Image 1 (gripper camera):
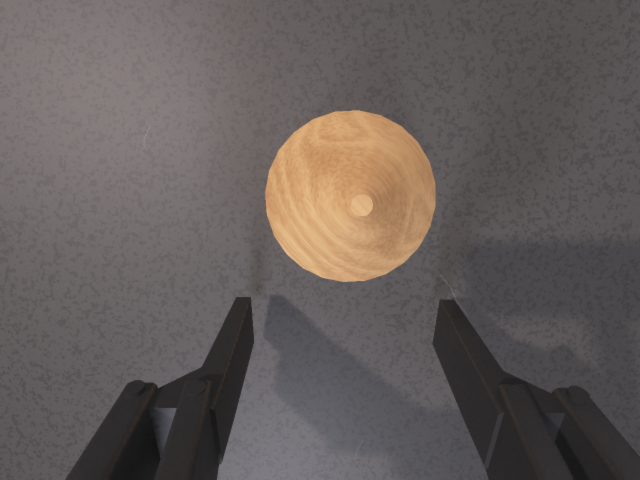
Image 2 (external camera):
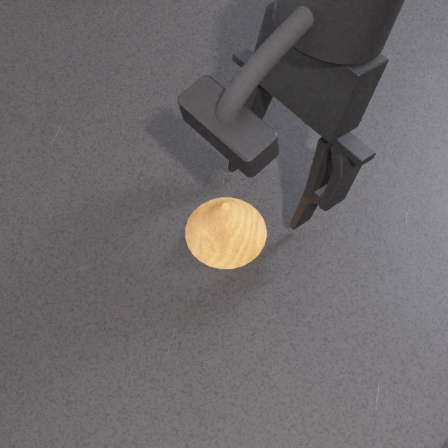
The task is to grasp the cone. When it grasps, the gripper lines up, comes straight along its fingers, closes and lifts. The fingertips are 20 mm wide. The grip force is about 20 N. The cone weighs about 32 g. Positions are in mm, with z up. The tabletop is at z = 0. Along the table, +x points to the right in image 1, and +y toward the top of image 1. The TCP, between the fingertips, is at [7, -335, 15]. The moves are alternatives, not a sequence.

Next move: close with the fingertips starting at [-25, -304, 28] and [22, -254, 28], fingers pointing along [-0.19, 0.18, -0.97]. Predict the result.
It slips out of the fingers as they lift.

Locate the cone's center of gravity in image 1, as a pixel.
[352, 200]

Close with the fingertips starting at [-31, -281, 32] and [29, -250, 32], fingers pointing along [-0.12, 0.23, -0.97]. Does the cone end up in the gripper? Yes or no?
No

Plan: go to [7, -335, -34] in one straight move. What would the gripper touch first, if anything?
The table
